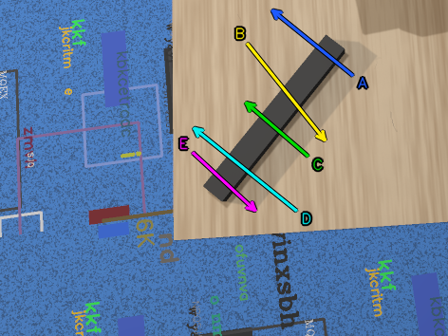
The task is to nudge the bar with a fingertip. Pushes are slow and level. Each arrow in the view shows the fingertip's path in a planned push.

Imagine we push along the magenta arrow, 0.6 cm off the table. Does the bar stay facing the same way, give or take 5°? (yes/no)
no
